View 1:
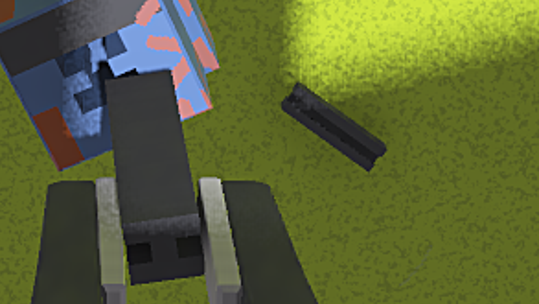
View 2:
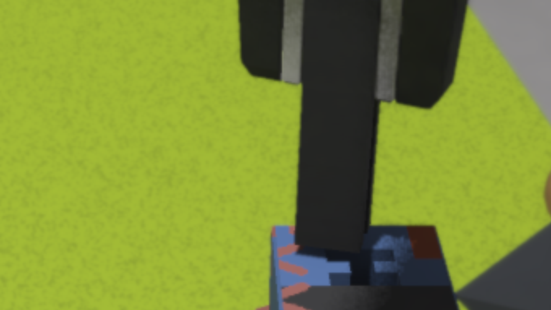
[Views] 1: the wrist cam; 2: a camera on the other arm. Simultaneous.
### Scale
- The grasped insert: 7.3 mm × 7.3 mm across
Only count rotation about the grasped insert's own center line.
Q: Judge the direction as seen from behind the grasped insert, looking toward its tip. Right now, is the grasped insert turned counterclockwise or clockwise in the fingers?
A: Counterclockwise
